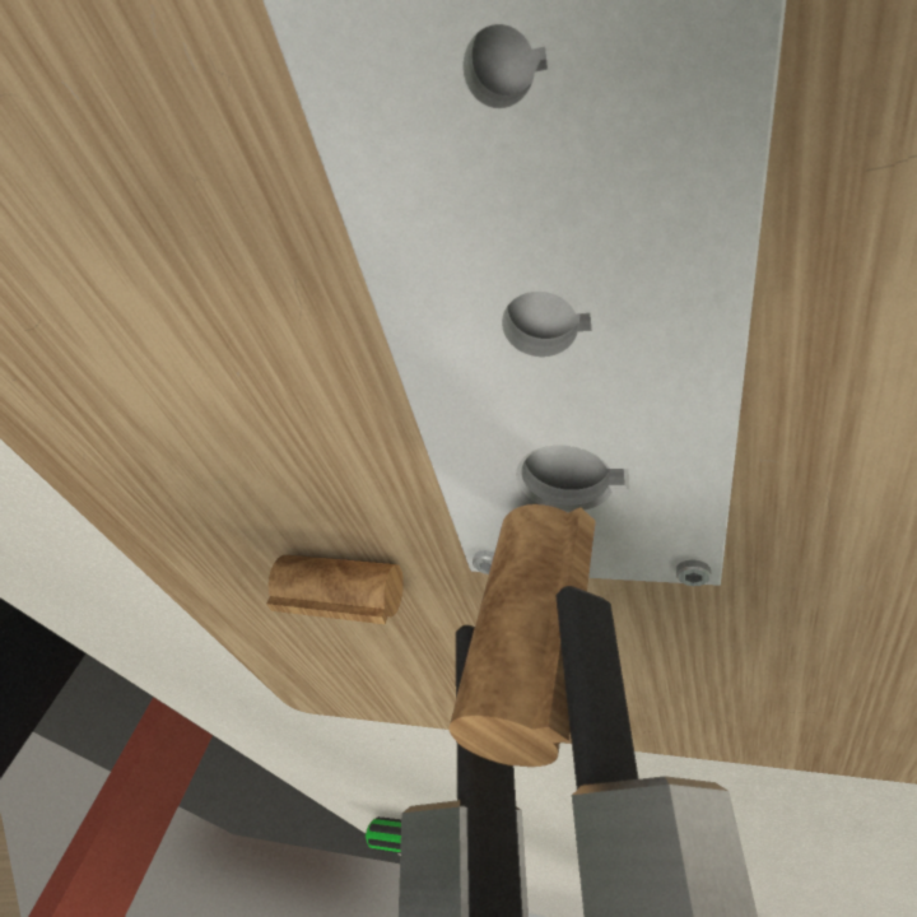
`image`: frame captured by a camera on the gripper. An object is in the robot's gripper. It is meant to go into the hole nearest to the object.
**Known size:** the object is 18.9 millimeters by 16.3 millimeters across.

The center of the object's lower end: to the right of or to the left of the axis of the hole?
Left
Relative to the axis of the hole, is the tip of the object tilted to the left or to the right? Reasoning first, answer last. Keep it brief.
Tip at (543, 533)
30 mm back along its center line: (514, 680)
If it were straight, that would be at (519, 684)
The difference has a component of 5.4 px to the left
At about 6.45 px/mm, that's 5.4 / 6.45 = 0.8 mm
Its tail end leans asin(0.8 / 30) = 2° that way, so its tip points to the right
Answer: Right
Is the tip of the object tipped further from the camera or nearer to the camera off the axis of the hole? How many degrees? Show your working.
Tip at (543, 533)
30 mm back along its center line: (514, 680)
If it were straight, that would be at (519, 684)
The difference has a component of 2.5 px nearer to the camera
At about 2.72 px/mm, that's 2.5 / 2.72 = 0.9 mm
Its tail end leans asin(0.9 / 30) = 2° that way, so its tip points further from the camera
Answer: 2° further
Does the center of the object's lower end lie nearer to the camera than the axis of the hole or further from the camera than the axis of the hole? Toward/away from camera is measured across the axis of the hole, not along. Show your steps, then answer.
Tip at (543, 533), hole at (564, 480)
Gap along the axis ≈ 6.9 mm
Pushed straight in, it lands at (547, 506)
Its miss has a component of 28.2 px further from the camera
Scale that way ≈ 3.4 px/mm
Offset = 28.2 / 3.4 = 8.3 mm
Answer: Further
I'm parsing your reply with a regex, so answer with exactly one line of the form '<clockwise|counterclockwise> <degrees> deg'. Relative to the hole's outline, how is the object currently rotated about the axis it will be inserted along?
counterclockwise 34 deg
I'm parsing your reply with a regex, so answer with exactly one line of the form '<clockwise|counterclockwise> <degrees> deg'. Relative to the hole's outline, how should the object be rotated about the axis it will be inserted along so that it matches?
clockwise 34 deg
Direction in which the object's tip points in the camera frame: [0.25, -0.68, 0.69]
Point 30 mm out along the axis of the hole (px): (544, 622)
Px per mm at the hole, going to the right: 5.4
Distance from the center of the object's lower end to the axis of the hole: 8.6 mm
